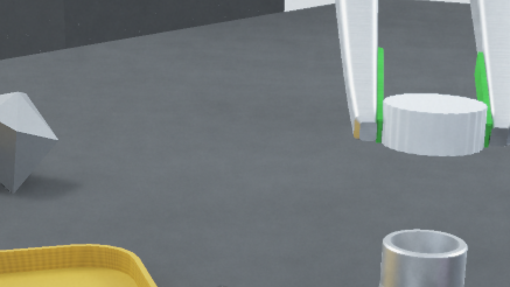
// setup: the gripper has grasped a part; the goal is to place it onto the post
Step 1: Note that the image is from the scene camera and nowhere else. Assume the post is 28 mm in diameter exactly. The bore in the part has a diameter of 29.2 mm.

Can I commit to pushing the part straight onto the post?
Yes. It's lined up and straight, so push it straight on.

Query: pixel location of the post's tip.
[424, 242]

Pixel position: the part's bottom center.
[432, 144]

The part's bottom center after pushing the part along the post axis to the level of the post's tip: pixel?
[425, 242]

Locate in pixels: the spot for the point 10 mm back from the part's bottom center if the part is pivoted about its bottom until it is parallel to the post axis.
[434, 113]

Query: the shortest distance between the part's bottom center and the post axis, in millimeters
0.0

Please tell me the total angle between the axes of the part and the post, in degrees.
0
